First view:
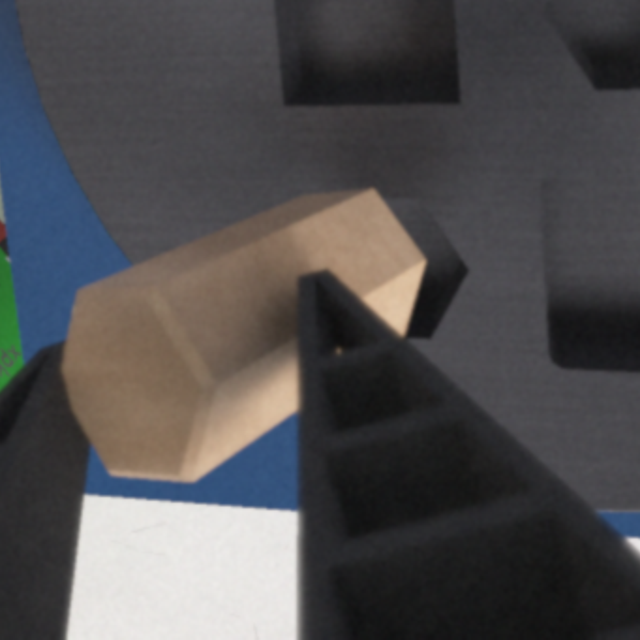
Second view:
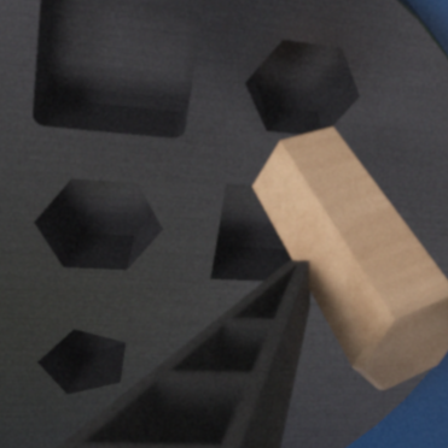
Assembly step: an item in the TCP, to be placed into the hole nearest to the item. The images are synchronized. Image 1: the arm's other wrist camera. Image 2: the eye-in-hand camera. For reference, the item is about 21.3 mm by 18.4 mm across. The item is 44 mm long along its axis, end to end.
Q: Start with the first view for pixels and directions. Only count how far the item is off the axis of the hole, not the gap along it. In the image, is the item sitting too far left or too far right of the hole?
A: Left
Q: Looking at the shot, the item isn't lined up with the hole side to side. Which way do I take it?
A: Right
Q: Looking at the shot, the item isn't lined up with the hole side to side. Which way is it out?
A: Left
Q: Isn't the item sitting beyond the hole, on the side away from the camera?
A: No
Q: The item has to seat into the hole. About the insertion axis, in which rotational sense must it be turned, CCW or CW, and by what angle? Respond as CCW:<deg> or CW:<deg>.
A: CW:11
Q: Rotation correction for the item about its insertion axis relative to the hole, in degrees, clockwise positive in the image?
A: +11
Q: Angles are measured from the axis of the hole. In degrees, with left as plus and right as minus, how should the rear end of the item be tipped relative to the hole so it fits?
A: -21°
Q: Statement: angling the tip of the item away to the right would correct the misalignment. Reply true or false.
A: false
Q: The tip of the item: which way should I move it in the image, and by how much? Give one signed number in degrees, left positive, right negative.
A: 21°
